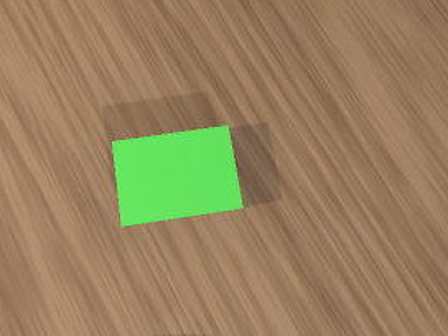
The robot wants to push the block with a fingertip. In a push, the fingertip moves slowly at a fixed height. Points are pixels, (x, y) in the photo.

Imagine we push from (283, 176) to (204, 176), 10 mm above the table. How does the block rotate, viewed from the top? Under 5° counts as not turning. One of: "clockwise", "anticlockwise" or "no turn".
no turn

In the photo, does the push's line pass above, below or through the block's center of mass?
Through it

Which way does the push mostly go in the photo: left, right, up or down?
left
